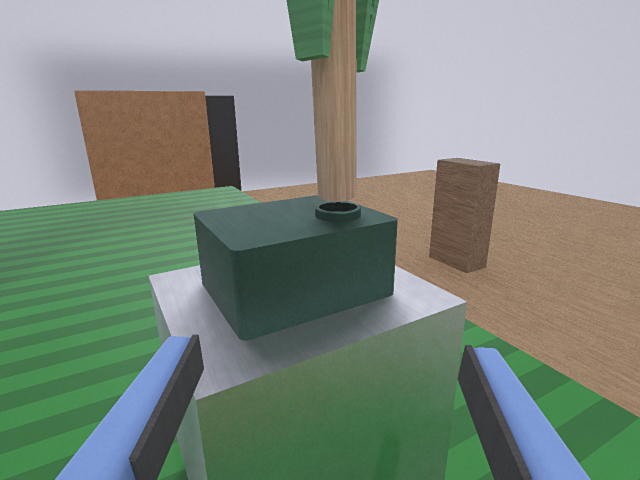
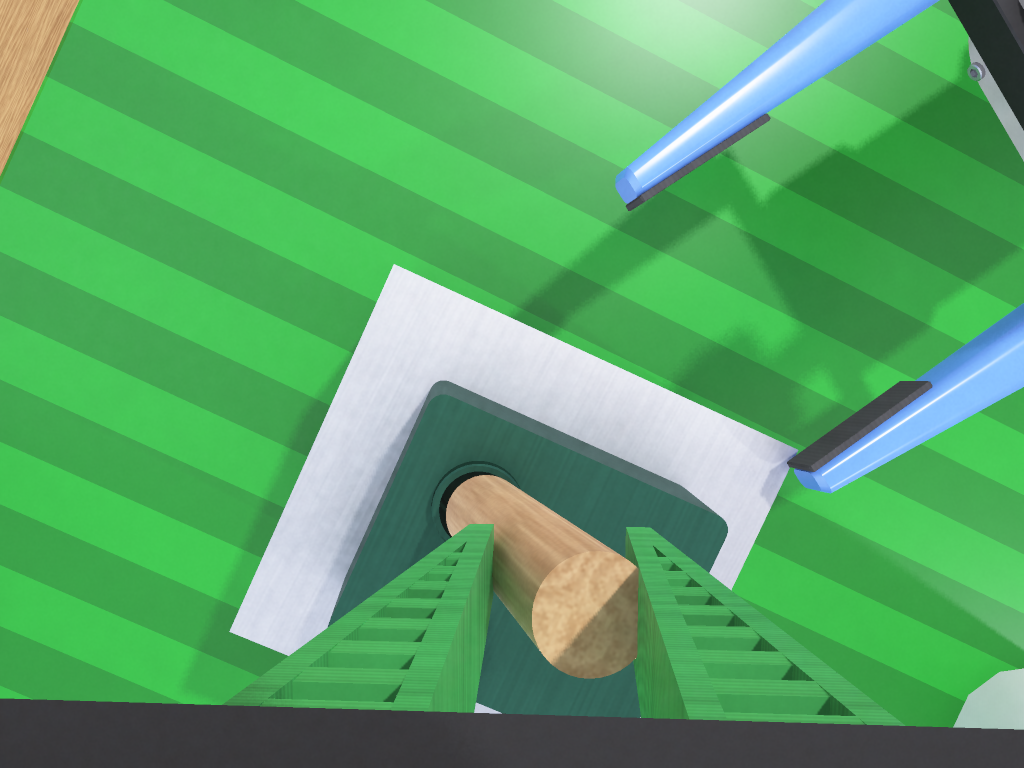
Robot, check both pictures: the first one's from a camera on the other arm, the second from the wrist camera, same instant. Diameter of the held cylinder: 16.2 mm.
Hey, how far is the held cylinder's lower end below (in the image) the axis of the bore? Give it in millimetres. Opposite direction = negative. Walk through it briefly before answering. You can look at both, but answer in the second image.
Tip at (485, 514), bore at (478, 510)
Gap along the axis ≈ 5.6 mm
Pushed straight in, it lands at (484, 508)
Its miss has a component of 1.7 px up in the image
Scale that way ≈ 4.7 px/mm
Offset = 1.7 / 4.7 = 0.4 mm
=> -0.4
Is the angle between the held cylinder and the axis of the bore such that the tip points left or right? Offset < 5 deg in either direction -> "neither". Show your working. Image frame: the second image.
Tip at (485, 514)
50 mm back along its center line: (545, 569)
If it were straight, that would be at (499, 590)
The difference has a component of 45.9 px right
At about 6.58 px/mm, that's 45.9 / 6.58 = 7.0 mm
Its back end leans asin(7.0 / 50) = 8° that way, so its tip points left
=> left
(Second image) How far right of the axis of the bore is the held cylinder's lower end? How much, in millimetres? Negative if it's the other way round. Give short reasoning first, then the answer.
Tip at (485, 514), bore at (478, 510)
Gap along the axis ≈ 5.6 mm
Pushed straight in, it lands at (484, 508)
Its miss has a component of 5.7 px right
Scale that way ≈ 4.77 px/mm
Offset = 5.7 / 4.77 = 1.2 mm
=> 1.2
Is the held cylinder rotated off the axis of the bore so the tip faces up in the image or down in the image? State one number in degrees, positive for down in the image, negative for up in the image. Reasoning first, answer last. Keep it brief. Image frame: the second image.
Tip at (485, 514)
50 mm back along its center line: (545, 569)
If it were straight, that would be at (499, 590)
The difference has a component of 18.5 px up in the image
At about 6.45 px/mm, that's 18.5 / 6.45 = 2.9 mm
Its back end leans asin(2.9 / 50) = 3° that way, so its tip points down in the image
=> 3
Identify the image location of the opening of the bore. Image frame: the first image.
(338, 206)
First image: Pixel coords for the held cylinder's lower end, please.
(337, 194)
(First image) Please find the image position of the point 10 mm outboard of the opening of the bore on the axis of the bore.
(338, 183)
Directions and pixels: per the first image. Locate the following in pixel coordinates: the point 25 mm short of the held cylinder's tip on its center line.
(335, 133)
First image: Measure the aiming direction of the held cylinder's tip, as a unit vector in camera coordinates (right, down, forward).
[0.05, 0.89, 0.46]
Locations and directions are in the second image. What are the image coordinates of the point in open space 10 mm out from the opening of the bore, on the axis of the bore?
(480, 521)
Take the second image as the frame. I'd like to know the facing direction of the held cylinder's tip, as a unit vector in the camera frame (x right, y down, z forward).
[-0.21, -0.03, 0.98]
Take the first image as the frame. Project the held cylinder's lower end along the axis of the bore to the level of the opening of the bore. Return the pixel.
(337, 207)
